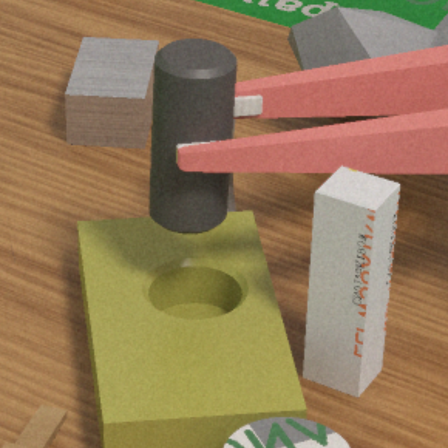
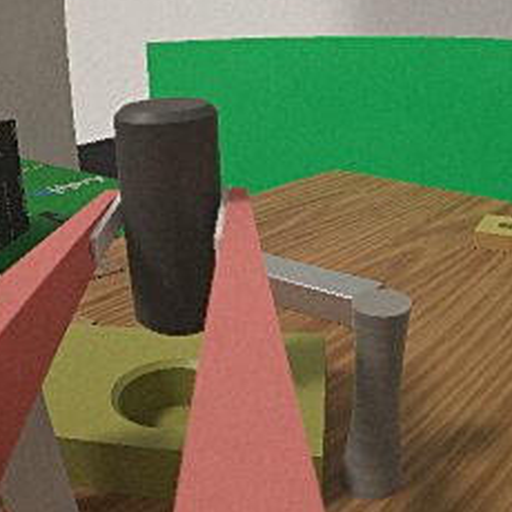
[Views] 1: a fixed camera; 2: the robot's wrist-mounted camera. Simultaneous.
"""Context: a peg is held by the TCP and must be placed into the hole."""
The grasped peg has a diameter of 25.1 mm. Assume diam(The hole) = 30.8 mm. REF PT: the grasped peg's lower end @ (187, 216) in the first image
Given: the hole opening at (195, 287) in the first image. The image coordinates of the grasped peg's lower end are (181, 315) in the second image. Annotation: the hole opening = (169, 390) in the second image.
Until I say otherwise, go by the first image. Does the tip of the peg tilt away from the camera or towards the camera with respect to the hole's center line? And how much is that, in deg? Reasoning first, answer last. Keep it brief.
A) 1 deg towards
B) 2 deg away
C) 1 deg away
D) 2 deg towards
If it were straight, the peg would be seen about 57° from end-on
It's seen about 59° from end-on
Its top leans 59 - 57 = 2° away from the camera, so its tip points towards the camera
Answer: D
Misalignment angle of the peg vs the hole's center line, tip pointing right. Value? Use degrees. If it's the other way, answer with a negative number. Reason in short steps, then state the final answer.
Tip at (187, 216)
50 mm back along its center line: (194, 75)
If it were straight, that would be at (189, 77)
The difference has a component of 5.7 px right
At about 3.3 px/mm, that's 5.7 / 3.3 = 1.7 mm
Its top leans asin(1.7 / 50) = 2° that way, so its tip points left
Answer: -2
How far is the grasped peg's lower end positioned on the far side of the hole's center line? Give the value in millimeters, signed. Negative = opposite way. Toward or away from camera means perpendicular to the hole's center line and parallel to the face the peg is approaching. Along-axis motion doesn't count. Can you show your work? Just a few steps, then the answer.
The first image: tip at (187, 216), hole at (195, 287)
The second image: tip at (181, 315), hole at (169, 390)
Let g be the gap along the axis, d the offset away from the first image's camera, and s the offset to the right in the first image
s ≈ -2.8 mm
In the first image it looks 22.7 mm out along the axis: 0.82 g + 0.58 d = 22.7
In the second image it looks 6.1 mm across the axis (right is positive): 0.9 d - 0.45 s = 6.1
Solving: g = 23.9 mm, d = 5.4 mm
Answer: 5.4
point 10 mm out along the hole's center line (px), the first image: (195, 262)
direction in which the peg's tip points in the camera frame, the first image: [-0.02, 0.80, 0.61]
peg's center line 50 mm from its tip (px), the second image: (166, 133)
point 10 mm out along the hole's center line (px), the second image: (165, 361)
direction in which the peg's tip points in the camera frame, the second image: [0.02, 0.95, 0.30]
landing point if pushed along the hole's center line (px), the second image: (190, 387)
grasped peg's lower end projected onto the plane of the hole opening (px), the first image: (186, 278)
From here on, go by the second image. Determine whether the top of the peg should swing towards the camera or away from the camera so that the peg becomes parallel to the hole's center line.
away
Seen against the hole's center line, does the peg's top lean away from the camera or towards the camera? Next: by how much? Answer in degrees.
towards, 3 deg
